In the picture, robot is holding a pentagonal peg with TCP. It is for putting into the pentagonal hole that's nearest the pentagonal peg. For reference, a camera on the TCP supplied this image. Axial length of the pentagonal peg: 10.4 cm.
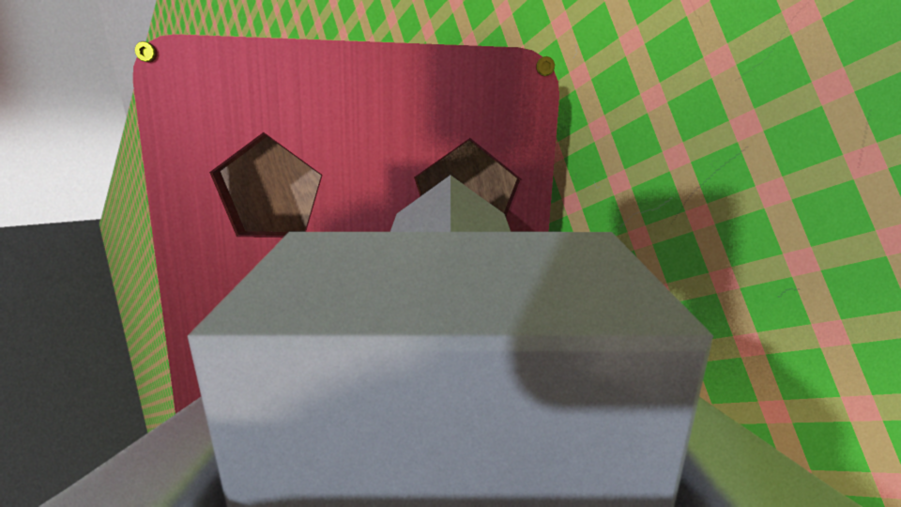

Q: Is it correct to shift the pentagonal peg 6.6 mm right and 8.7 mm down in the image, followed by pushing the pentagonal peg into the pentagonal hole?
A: No. That move goes the wrong way. Tilt the pentagonal peg's rear end 2.5 degrees right and 7.2 degrees up in the image, pivoting on its tip. Shift the pentagonal peg 6.6 mm right and 8.7 mm up in the image. Then guide it straight in.

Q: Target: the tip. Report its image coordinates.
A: [450, 230]

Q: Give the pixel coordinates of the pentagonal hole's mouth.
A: [467, 196]

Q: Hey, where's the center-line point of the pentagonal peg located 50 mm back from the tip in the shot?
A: [450, 304]

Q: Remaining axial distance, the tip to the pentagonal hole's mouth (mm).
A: Hard to tell when looking along the axis: probably 3 to 20 mm. A side view would settle it.

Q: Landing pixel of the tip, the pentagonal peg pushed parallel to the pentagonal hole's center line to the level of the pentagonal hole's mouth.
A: [448, 221]
